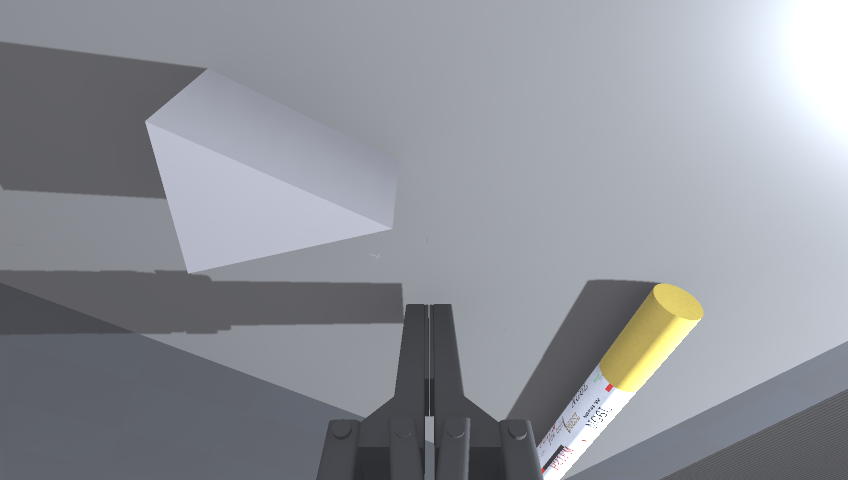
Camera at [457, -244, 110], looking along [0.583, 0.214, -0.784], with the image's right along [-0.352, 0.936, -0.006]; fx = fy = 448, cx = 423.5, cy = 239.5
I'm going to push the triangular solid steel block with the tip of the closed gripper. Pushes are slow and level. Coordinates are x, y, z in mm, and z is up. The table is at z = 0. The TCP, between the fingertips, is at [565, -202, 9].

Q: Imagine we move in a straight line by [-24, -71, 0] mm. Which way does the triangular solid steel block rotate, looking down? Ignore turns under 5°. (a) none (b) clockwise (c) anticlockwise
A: b
